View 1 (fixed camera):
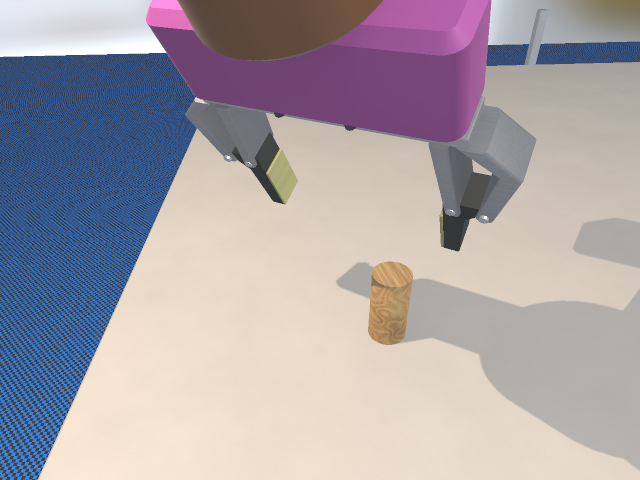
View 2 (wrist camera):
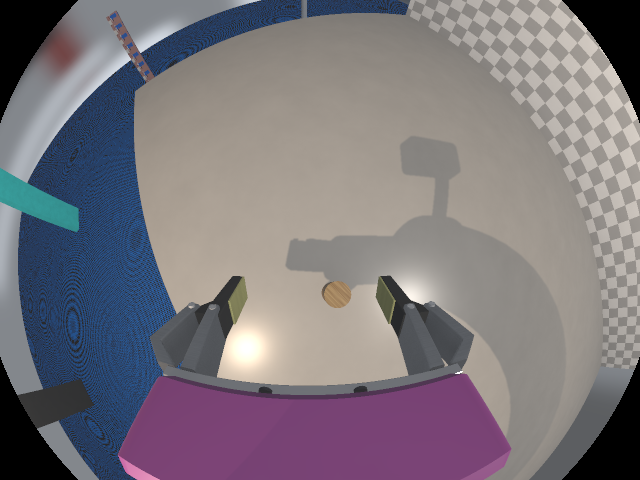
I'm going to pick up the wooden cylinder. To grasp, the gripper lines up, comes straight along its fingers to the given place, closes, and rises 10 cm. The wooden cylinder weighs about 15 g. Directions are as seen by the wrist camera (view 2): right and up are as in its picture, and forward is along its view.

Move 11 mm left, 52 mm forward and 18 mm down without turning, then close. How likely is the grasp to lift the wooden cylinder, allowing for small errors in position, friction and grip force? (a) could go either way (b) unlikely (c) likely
a
